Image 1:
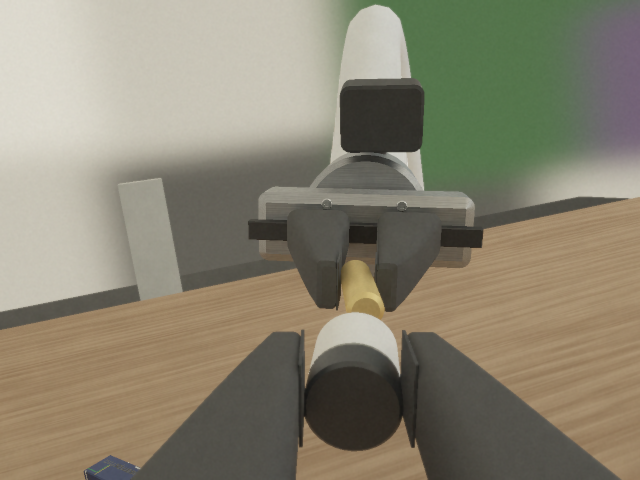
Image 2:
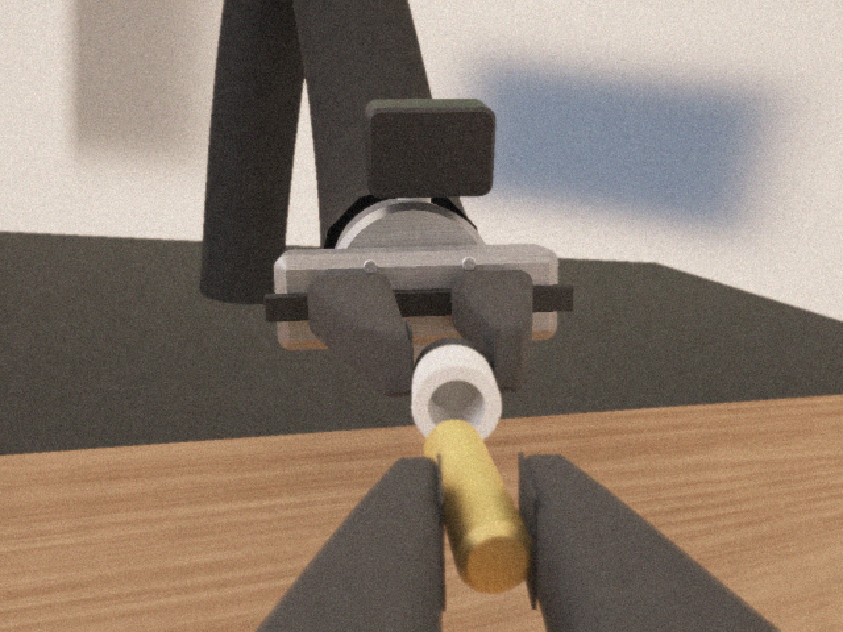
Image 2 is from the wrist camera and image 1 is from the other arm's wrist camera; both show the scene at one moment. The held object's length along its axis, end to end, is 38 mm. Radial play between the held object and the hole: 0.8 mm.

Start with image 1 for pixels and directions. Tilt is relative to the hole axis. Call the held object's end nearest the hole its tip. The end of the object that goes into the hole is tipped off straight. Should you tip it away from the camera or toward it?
away
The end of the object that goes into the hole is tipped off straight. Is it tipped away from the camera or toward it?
toward
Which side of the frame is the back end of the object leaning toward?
Left
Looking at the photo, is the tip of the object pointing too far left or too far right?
It's pointing too far right.
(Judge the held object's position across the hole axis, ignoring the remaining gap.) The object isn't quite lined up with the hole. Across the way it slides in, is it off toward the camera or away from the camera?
toward
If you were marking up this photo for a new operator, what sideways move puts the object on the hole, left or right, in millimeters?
Left, 2.0 mm
